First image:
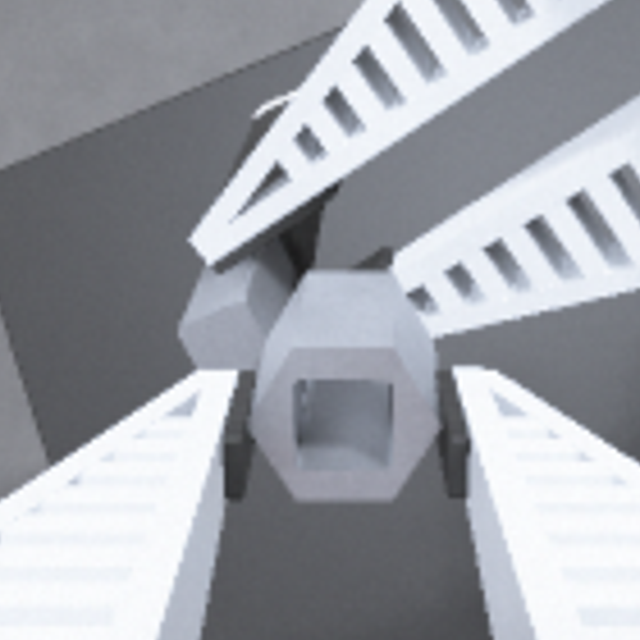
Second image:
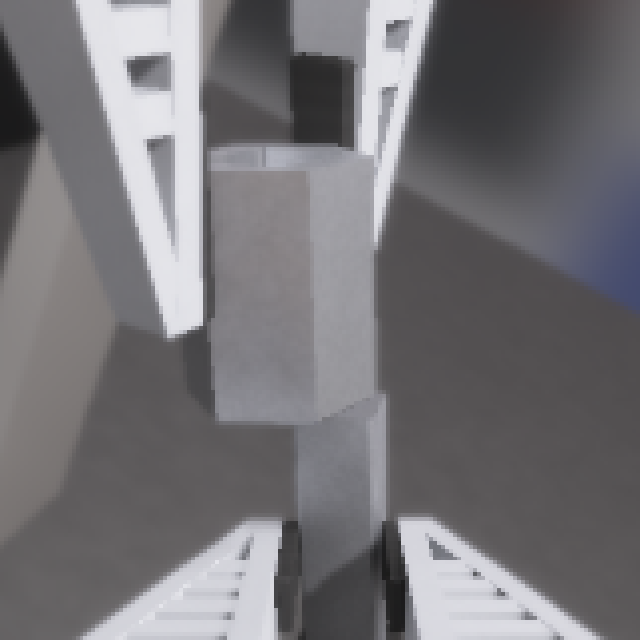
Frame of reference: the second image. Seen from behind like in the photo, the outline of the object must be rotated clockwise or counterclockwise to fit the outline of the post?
counterclockwise
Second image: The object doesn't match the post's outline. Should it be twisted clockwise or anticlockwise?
anticlockwise
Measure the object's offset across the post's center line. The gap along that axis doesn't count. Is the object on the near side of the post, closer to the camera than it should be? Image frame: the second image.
Yes
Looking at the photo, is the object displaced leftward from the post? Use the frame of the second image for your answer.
Yes
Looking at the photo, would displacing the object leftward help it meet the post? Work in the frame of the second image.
No
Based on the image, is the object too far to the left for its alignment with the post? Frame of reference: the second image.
Yes
